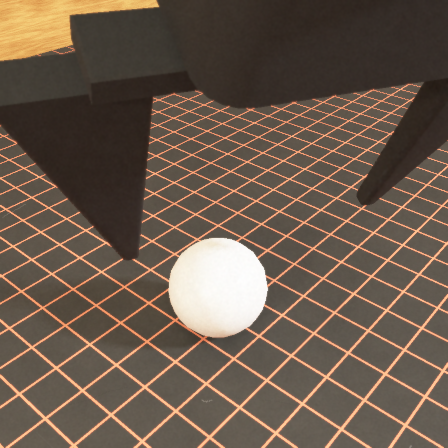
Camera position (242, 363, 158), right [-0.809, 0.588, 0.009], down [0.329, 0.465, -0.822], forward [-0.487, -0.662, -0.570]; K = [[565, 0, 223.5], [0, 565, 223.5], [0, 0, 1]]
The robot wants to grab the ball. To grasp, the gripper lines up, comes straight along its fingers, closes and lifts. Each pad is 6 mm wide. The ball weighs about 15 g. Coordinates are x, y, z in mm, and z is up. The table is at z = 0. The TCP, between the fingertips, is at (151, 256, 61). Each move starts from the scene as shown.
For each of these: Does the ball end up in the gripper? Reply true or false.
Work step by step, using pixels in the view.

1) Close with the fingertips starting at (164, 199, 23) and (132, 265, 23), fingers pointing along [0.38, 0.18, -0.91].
Open fingertips: (136, 246) and (310, 308)
Their height above the table: 23 mm
Way in: clear.
The fingers overlap it by 13 mm from their tips.
Width at the pads: 34 mm
Once gripped, the pads press on it about 10° from head-on.
Weight: about 15 g
Center of mass: (217, 287)
The pads can hold that.
Answer: true

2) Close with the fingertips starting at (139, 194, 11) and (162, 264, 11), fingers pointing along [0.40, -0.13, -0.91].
Open fingertips: (182, 244) and (237, 369)
Their height above the table: 11 mm
Way in: clear.
The fingers overlap it by 27 mm from their tips.
Width at the pads: 36 mm
Once gripped, the pads press on it head-on.
Weight: about 15 g
Center of mass: (217, 287)
The pads can hold that.
Answer: true
